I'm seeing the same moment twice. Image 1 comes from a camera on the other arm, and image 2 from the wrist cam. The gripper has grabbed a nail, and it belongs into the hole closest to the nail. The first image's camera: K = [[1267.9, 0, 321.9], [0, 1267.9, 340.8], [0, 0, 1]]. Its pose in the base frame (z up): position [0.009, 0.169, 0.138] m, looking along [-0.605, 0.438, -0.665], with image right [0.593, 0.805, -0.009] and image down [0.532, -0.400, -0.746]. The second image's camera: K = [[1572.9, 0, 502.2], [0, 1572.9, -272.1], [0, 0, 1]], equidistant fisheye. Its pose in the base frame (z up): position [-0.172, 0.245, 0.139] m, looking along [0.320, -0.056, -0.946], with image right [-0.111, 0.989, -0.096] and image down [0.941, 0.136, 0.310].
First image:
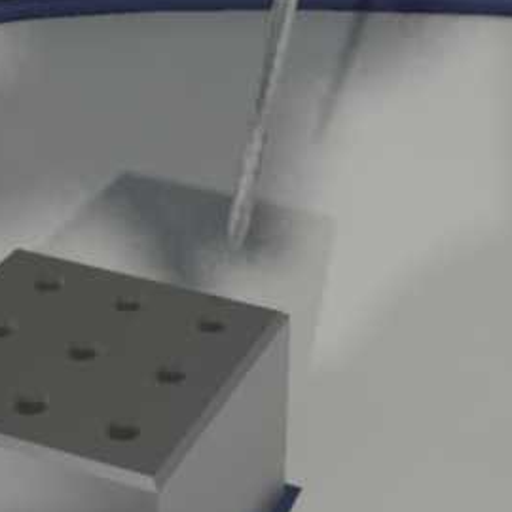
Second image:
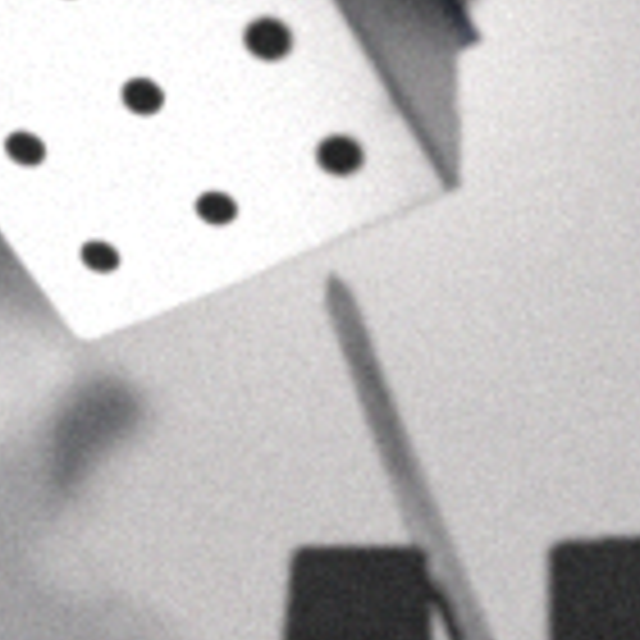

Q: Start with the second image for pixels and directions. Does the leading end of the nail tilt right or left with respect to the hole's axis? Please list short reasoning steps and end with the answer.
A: Leading end at [330, 273]
30 mm back along its center line: [426, 529]
If it were straight, that would be at [301, 540]
The difference has a component of 123.4 px right
At about 16.43 px/mm, that's 123.4 / 16.43 = 7.5 mm
Its back end leans asin(7.5 / 30) = 14° that way, so its leading end points left
So: Left

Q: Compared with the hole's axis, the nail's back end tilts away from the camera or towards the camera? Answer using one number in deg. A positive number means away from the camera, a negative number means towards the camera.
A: -2

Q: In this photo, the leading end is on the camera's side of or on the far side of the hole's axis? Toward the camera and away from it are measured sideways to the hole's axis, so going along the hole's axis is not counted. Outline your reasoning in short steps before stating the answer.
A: The second image: leading end at [330, 273], hole at [339, 155]
The first image: leading end at [230, 258], hole at [211, 322]
Let g be the gap along the axis, d the offset away from the second image's camera, and s the offset to the right in the second image
s ≈ 0.3 mm
In the second image it looks 9.2 mm out along the axis: 0.5 g + 0.86 d = 9.2
In the first image it looks 7.8 mm out along the axis: 0.84 g - 0.47 d + 0.28 s = 7.8
Solving: g = 11.4 mm, d = 4.0 mm
So: Far side

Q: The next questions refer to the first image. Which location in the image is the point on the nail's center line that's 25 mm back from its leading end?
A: [274, 54]

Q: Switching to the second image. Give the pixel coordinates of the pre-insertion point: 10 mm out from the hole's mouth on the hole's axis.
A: [331, 219]

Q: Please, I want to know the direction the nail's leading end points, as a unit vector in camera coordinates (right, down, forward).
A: [-0.29, -0.24, 0.93]

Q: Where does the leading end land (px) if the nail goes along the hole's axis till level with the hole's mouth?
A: [338, 196]

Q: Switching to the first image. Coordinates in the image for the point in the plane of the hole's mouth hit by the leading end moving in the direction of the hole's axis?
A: [230, 337]

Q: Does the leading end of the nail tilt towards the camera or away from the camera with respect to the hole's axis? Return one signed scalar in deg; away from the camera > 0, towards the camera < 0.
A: -10

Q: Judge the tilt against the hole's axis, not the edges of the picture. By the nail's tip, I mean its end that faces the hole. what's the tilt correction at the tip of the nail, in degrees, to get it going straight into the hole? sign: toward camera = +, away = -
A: -10°
